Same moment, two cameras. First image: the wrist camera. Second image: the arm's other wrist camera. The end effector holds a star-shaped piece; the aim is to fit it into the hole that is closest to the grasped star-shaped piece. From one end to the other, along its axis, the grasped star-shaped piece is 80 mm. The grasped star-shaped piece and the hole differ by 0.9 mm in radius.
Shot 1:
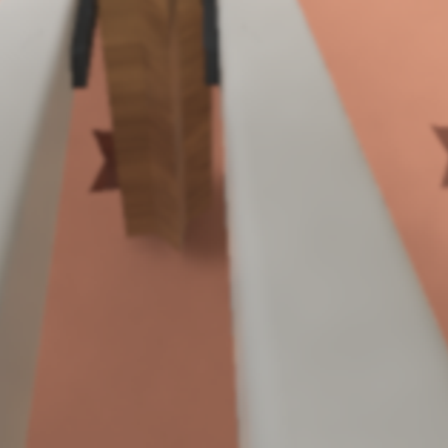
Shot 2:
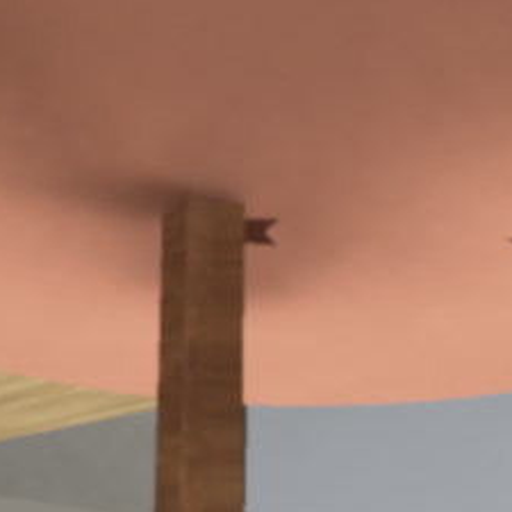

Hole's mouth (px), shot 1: (135, 160)
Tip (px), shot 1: (165, 208)
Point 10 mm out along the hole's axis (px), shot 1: (133, 129)
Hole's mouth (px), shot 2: (235, 231)
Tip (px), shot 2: (207, 214)
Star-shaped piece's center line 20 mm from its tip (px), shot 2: (205, 329)
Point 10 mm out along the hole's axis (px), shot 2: (234, 284)
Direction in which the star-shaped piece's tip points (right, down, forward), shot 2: [0.00, -0.97, 0.23]
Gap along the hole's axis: 1.4 mm
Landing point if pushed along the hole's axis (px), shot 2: (207, 206)
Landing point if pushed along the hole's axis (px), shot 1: (165, 212)

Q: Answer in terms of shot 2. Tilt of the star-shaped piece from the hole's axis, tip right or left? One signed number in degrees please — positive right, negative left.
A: -0.9

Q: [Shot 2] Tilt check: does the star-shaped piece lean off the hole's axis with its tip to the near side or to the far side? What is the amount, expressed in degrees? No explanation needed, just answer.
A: 0.1° to the far side

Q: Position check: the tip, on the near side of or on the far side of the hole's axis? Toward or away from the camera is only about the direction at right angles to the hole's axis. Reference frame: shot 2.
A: Near side

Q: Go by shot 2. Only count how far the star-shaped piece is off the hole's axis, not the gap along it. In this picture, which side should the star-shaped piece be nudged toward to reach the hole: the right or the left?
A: It should be nudged toward the right.

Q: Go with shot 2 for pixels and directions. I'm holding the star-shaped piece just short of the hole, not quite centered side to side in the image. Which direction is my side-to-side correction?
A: Rightward.

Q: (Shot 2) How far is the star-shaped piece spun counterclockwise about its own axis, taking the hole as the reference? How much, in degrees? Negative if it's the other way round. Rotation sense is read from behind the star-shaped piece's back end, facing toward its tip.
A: 0.4

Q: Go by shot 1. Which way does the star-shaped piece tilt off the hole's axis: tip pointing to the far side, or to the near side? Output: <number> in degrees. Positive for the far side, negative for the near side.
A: 0.0
